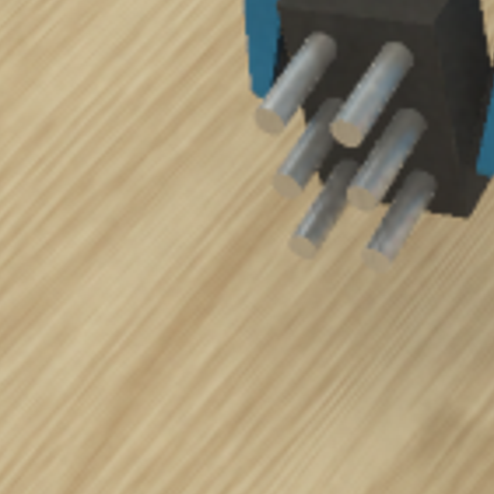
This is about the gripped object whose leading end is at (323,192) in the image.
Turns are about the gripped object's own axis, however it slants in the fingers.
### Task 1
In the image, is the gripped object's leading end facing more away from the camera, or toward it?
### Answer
toward
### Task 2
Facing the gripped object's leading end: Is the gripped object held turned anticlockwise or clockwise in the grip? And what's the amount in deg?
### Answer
anticlockwise, 14°
